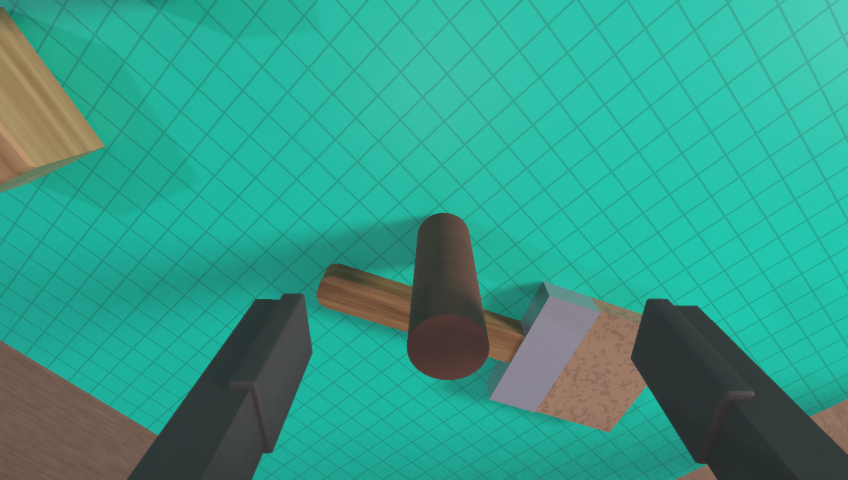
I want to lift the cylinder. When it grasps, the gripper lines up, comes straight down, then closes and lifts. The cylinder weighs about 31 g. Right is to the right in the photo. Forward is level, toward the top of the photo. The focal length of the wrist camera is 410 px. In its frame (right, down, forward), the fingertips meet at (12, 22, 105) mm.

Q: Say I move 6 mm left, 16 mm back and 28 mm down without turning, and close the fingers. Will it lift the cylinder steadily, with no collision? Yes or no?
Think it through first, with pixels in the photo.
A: Open fingertips: (320, 311) and (570, 314)
Their height above the table: 57 mm
Way in: clear.
The fingers overlap it by 20 mm from their tips.
Width at the pads: 23 mm
Once gripped, the pads press on it head-on.
Weight: about 31 g
Center of mass: (445, 280), 2 mm horizontally from the middle of where it's gripped
The pads can hold that.
Answer: Yes

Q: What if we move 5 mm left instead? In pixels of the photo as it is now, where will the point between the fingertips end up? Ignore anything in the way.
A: (450, 326)

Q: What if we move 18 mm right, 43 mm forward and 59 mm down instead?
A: (516, 116)
